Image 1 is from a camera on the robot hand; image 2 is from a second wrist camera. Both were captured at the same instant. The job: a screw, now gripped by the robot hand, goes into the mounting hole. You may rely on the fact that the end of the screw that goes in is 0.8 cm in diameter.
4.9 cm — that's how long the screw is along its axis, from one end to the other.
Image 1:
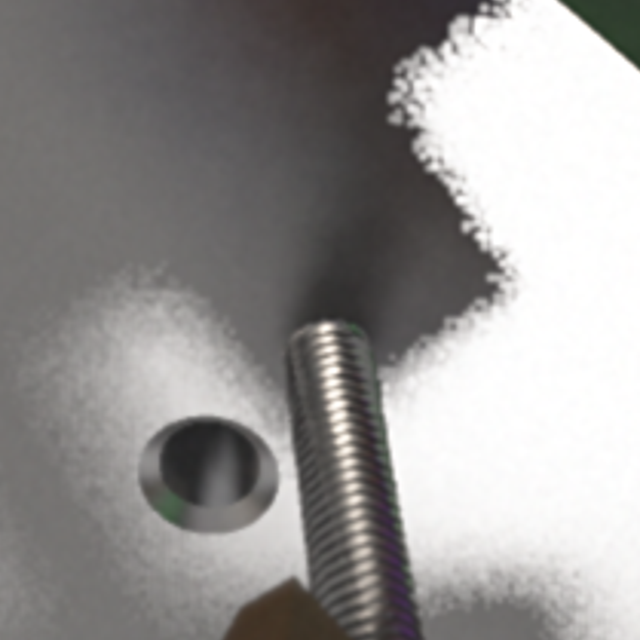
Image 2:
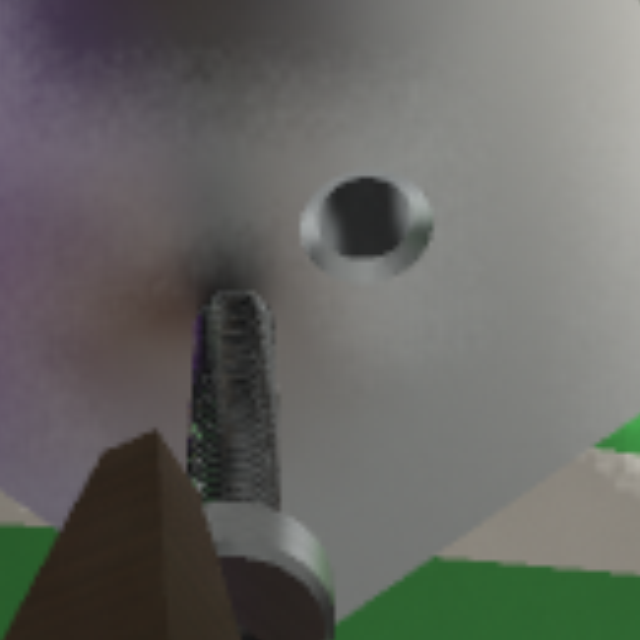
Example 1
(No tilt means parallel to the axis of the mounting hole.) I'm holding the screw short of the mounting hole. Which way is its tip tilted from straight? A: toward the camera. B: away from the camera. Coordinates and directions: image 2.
B
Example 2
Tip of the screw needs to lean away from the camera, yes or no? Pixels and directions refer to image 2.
No
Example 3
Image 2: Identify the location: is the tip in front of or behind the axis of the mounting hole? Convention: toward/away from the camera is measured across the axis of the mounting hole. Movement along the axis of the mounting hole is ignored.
Behind
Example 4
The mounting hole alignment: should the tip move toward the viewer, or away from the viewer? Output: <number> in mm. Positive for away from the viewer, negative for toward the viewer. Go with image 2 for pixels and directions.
-8.2
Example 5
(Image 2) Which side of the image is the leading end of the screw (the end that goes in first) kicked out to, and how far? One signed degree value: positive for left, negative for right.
-2°
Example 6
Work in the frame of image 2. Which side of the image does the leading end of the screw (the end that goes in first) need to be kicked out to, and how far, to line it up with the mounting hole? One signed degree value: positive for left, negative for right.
2°
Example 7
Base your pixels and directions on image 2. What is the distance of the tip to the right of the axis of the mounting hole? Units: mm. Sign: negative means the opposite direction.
-14.1
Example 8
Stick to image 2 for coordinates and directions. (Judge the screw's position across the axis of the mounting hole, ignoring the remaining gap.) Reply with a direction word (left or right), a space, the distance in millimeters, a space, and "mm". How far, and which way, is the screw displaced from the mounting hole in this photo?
left 14.1 mm
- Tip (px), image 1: (328, 357)
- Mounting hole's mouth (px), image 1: (209, 476)
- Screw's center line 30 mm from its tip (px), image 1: (364, 607)
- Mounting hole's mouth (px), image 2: (367, 227)
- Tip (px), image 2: (235, 323)
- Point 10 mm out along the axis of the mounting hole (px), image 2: (380, 282)
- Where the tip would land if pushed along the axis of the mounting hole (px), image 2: (234, 320)
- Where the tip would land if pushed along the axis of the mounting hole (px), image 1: (328, 353)
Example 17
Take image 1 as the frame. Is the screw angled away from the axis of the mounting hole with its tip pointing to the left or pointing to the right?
Left
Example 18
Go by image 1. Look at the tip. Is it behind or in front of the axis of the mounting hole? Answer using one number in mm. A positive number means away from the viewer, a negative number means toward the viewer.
-12.8
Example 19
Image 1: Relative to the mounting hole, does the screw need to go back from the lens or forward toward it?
Back from the lens, 12.8 mm.
